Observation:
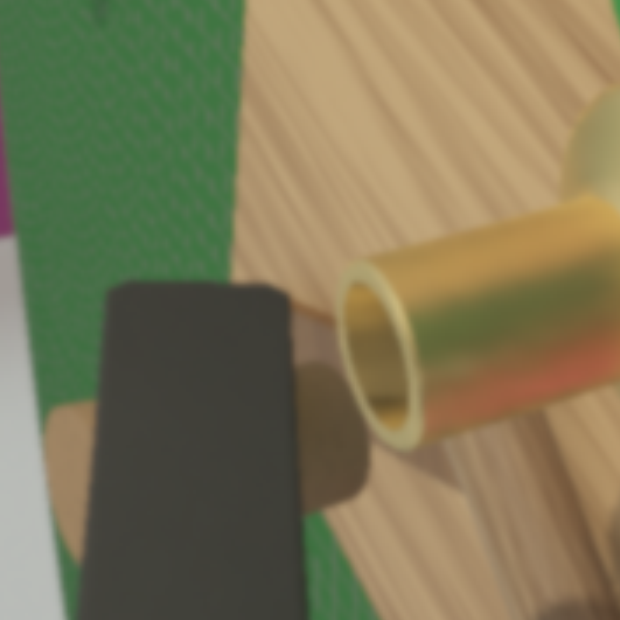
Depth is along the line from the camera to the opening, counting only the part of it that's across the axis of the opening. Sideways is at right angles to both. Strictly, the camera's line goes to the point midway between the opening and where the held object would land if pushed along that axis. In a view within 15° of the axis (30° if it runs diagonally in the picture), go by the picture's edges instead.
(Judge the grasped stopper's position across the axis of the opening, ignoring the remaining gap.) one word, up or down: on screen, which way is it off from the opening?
down
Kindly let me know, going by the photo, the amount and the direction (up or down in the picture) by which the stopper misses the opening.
Down, 5 mm
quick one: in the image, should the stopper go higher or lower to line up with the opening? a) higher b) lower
a
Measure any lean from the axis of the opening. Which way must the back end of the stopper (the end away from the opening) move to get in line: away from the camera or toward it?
Away from the camera
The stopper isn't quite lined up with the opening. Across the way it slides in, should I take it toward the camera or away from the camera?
away
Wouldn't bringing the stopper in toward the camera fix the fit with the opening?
No
